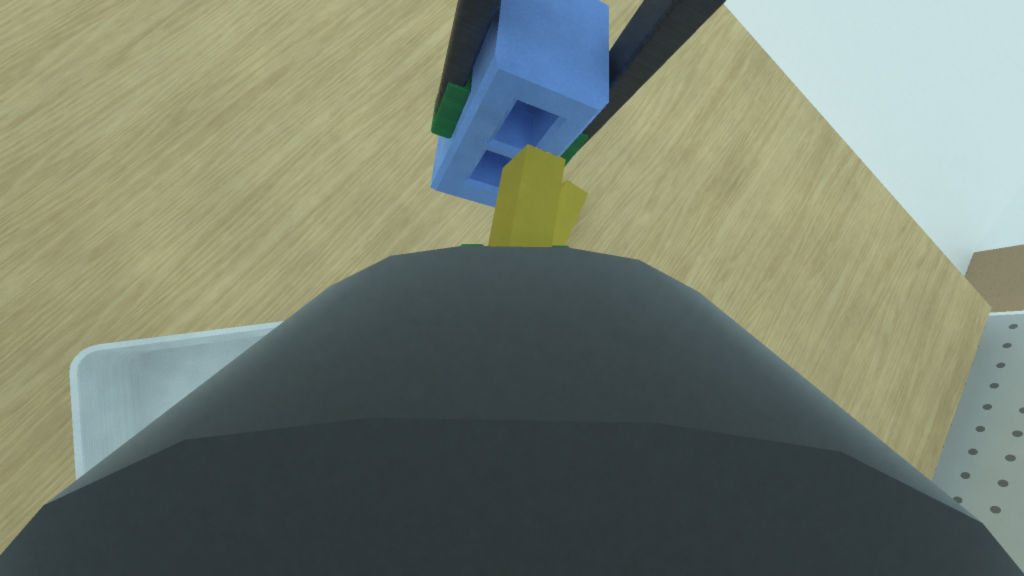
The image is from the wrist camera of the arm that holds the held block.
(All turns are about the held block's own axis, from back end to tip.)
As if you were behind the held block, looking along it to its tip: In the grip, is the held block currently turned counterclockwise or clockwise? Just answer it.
Clockwise

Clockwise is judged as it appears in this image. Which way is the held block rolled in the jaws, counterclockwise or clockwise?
Clockwise

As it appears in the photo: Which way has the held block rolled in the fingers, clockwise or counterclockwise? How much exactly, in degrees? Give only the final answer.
Clockwise, 24 deg

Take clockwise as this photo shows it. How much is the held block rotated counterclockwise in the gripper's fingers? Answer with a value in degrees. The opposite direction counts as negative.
-24

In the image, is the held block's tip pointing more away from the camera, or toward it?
Away
